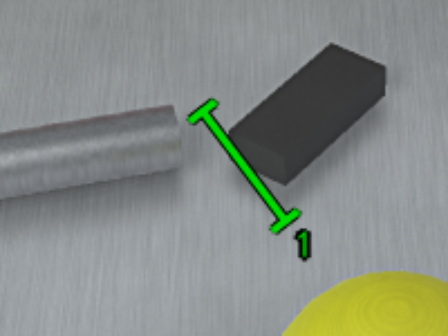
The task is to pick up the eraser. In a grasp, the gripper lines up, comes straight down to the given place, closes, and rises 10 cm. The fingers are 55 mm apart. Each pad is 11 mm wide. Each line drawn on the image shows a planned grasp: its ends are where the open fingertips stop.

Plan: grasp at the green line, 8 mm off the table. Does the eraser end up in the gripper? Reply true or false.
false
